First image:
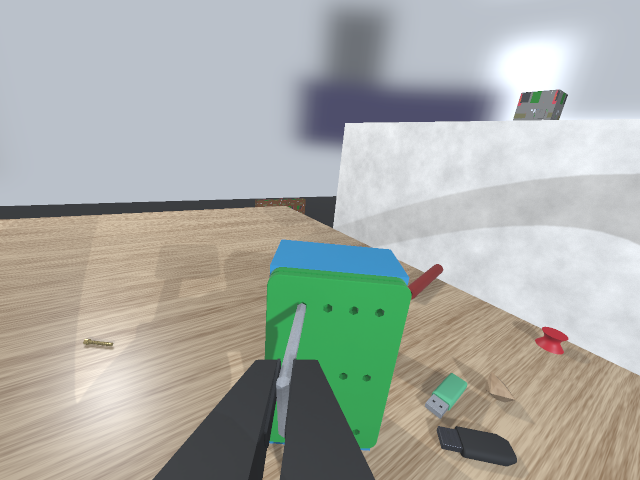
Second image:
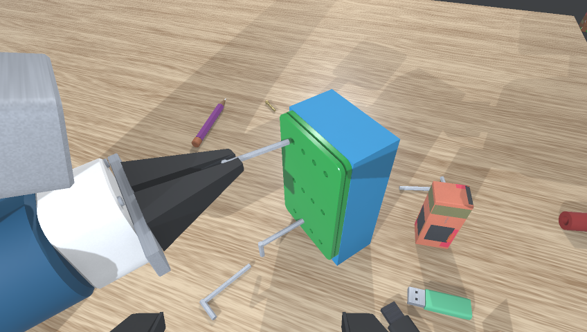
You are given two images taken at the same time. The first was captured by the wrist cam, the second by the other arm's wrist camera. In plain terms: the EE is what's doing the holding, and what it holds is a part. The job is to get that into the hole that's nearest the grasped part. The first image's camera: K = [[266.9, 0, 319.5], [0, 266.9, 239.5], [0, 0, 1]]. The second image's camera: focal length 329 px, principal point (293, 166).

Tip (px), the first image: (301, 307)
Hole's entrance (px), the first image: (301, 306)
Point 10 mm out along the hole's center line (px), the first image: (300, 319)
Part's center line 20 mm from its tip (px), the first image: (295, 334)
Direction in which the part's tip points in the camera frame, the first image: [0.05, -0.26, 0.96]
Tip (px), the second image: (288, 141)
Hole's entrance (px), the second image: (292, 141)
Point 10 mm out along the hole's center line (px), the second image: (280, 147)
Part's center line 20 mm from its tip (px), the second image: (261, 151)
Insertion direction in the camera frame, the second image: [0.83, -0.41, 0.37]
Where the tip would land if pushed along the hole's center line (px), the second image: (292, 139)
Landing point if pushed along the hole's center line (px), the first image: (302, 302)
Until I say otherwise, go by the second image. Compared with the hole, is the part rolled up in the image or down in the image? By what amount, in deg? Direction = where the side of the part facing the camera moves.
Can't tell exactly from this view: probably between 11° up and 17° down. A closer look or another angle would help.
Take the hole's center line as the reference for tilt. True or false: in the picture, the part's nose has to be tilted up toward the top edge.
True
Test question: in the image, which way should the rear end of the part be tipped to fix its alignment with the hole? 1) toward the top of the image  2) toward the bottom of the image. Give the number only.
2
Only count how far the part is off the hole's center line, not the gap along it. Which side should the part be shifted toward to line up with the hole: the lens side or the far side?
the far side
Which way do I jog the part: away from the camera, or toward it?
away
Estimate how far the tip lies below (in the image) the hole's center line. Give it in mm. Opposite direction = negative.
-1.2
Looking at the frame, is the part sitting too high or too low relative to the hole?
Too high
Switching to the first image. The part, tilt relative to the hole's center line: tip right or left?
Right
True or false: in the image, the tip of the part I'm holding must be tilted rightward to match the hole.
False
